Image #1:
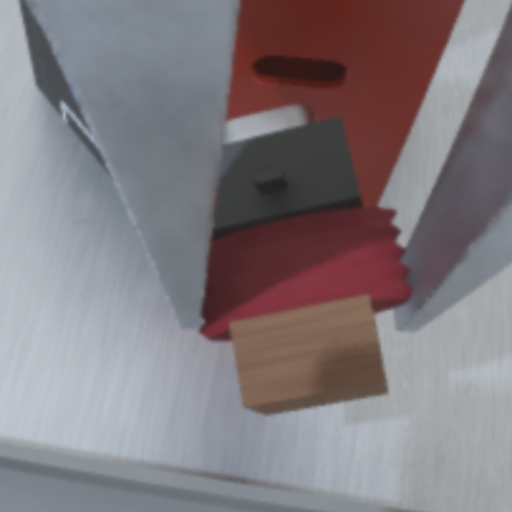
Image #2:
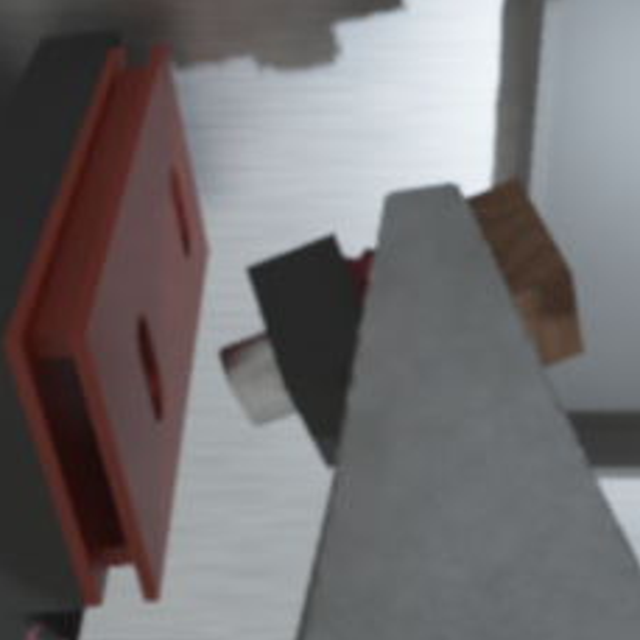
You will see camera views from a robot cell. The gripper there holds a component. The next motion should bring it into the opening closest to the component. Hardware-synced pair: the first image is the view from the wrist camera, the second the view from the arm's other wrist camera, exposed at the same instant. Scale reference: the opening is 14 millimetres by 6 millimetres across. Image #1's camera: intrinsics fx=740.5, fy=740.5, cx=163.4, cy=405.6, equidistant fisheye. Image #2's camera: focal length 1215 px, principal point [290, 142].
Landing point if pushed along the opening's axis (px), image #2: [160, 397]
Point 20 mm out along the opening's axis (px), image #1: [307, 180]
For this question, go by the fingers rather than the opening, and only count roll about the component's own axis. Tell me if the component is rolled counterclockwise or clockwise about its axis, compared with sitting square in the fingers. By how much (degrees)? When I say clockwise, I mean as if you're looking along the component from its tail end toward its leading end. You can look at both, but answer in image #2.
Counterclockwise, 19 degrees
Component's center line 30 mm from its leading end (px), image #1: [307, 324]
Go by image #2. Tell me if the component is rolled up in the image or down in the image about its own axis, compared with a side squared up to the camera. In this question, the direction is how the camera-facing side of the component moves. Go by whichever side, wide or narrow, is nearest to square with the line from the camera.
Up
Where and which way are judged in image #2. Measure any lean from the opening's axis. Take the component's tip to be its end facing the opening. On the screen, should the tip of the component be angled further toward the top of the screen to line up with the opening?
Yes
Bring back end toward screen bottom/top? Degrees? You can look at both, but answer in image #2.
Toward screen bottom, 15°
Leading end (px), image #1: [266, 120]
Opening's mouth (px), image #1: [300, 73]
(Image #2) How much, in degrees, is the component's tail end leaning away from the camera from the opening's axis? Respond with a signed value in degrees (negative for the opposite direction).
2
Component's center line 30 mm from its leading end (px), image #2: [473, 296]
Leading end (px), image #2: [236, 389]
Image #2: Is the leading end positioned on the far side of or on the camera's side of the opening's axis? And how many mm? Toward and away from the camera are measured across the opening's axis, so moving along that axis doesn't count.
Far side, 3.9 mm
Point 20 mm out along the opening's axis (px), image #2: [322, 351]
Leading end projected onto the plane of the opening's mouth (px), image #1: [265, 74]
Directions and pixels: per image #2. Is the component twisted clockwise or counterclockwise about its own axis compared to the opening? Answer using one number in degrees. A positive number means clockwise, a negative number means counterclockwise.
-20
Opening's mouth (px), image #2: [151, 368]
